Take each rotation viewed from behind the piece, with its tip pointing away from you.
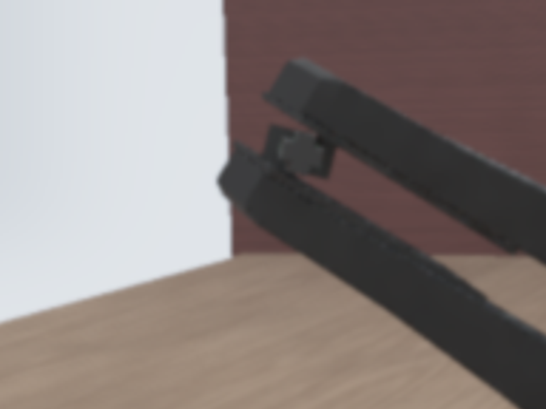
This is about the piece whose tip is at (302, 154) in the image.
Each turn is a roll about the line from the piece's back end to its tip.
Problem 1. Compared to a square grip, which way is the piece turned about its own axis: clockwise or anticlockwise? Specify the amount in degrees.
clockwise, 17°
